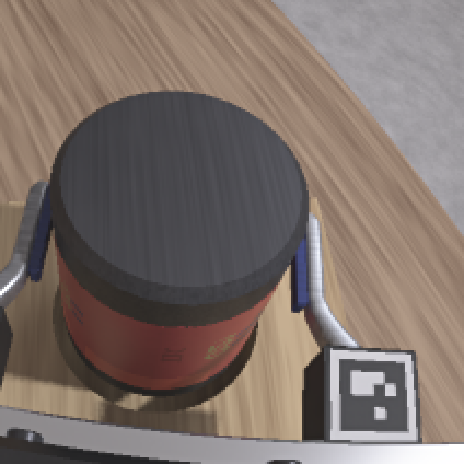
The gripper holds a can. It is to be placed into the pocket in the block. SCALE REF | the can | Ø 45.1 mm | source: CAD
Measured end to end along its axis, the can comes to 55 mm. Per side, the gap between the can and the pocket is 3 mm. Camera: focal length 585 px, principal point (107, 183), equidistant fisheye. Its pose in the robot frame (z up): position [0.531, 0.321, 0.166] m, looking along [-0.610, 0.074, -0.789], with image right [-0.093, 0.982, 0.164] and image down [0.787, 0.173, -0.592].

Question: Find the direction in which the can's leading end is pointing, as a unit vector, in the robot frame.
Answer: [-0.02, 0.15, -0.99]
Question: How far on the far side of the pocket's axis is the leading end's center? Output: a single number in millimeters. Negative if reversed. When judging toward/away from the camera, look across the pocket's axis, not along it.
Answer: +0.2
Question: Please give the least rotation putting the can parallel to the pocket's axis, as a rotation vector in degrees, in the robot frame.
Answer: [0, 0, 0]
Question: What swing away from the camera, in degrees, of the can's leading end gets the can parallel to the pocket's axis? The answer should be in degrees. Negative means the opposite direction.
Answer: 0
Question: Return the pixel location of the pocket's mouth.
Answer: (156, 312)
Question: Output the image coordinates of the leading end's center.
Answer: (156, 311)
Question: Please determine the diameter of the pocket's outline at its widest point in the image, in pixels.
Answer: 205 px
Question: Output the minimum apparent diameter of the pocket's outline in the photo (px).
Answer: 186 px
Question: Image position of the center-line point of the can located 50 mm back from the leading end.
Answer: (180, 192)
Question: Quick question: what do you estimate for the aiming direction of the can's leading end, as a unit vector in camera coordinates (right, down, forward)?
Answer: [-0.01, 0.60, 0.80]
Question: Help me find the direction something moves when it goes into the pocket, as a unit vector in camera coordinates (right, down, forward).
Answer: [-0.01, 0.60, 0.80]
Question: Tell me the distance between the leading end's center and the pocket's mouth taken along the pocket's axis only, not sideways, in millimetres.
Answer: 0.2 mm
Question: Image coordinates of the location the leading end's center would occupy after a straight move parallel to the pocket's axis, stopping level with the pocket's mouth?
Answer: (156, 311)
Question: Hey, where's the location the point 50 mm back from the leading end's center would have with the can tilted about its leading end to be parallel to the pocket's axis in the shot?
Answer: (180, 192)
